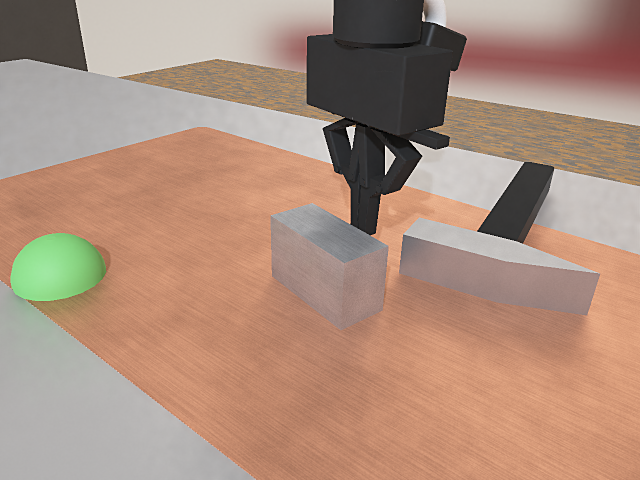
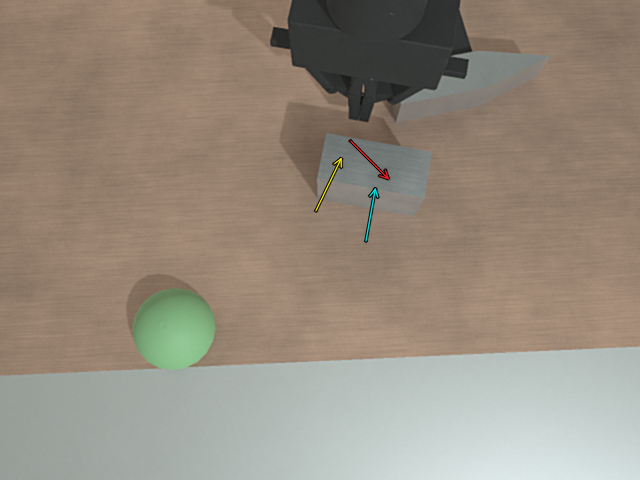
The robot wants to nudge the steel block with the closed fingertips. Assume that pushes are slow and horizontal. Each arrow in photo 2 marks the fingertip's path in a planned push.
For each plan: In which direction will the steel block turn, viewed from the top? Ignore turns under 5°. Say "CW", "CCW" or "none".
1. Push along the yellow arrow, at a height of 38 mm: CW
